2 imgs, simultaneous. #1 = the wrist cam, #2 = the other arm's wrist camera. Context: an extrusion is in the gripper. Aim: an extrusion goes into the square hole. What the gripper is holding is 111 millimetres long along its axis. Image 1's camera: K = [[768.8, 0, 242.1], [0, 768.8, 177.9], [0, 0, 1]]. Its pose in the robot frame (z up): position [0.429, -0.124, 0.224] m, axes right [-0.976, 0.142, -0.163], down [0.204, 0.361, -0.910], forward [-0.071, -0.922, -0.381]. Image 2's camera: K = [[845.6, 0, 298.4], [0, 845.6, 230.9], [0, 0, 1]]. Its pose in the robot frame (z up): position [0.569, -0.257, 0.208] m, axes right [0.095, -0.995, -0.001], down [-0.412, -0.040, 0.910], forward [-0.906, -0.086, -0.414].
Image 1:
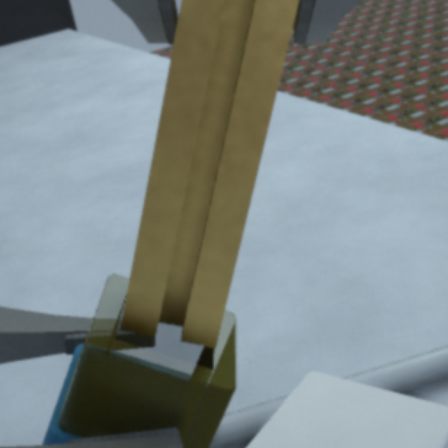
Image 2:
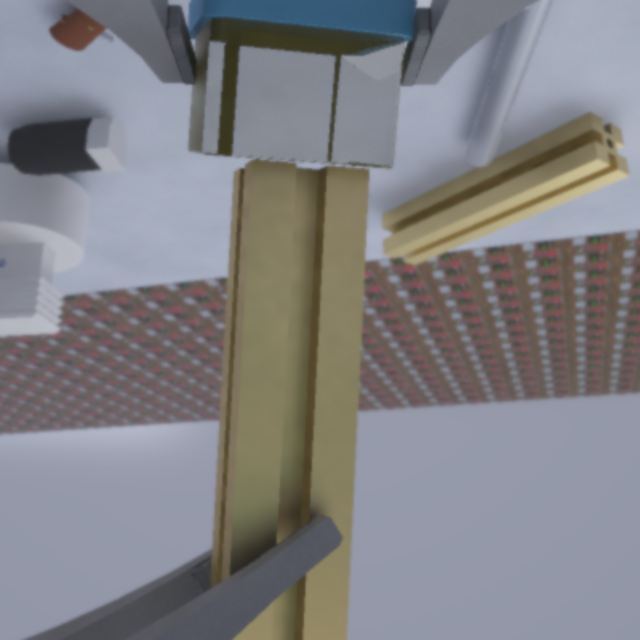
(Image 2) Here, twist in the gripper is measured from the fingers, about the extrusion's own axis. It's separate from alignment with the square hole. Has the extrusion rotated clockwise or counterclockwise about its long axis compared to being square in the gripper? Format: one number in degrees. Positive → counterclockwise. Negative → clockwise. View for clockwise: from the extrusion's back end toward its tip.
-1
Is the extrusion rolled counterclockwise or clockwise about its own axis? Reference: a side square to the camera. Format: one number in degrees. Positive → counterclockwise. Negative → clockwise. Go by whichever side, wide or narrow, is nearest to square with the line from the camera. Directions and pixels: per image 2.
-13
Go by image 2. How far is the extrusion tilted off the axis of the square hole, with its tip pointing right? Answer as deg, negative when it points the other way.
-1
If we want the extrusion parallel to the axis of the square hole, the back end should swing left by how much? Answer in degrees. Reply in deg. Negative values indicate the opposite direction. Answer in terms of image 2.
1
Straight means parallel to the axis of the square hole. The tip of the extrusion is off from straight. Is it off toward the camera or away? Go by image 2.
away
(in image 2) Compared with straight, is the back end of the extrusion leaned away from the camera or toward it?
Toward the camera
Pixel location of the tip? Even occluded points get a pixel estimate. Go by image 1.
(172, 314)
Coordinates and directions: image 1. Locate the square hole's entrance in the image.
(168, 327)
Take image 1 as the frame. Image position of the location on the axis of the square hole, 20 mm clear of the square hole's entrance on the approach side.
(199, 248)
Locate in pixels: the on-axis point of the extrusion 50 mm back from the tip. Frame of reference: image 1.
(218, 95)
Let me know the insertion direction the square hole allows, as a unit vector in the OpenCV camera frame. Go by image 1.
[-0.35, 0.88, 0.32]
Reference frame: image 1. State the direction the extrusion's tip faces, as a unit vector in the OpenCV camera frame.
[-0.21, 0.91, 0.34]
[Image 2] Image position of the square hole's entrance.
(283, 159)
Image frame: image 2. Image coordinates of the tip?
(298, 170)
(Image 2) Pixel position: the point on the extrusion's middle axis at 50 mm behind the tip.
(283, 456)
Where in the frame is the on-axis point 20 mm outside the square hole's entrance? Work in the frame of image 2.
(275, 272)
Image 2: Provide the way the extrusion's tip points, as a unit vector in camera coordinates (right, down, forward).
[0.05, -1.00, 0.05]
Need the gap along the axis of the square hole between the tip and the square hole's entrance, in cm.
0.17 cm
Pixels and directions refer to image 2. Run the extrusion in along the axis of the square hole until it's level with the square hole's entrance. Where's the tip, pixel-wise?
(299, 160)
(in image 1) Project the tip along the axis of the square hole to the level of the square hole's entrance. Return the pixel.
(169, 320)
